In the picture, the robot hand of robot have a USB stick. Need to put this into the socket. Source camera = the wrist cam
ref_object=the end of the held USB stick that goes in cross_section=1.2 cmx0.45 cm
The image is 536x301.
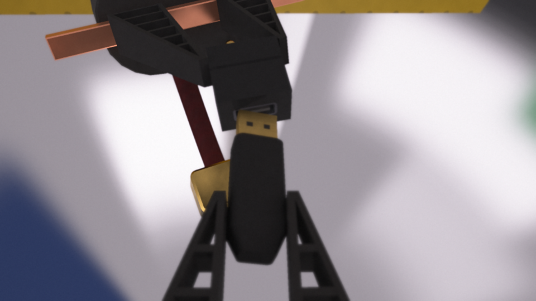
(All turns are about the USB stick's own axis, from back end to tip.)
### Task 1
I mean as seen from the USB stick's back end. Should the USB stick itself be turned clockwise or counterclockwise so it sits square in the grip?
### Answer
counterclockwise
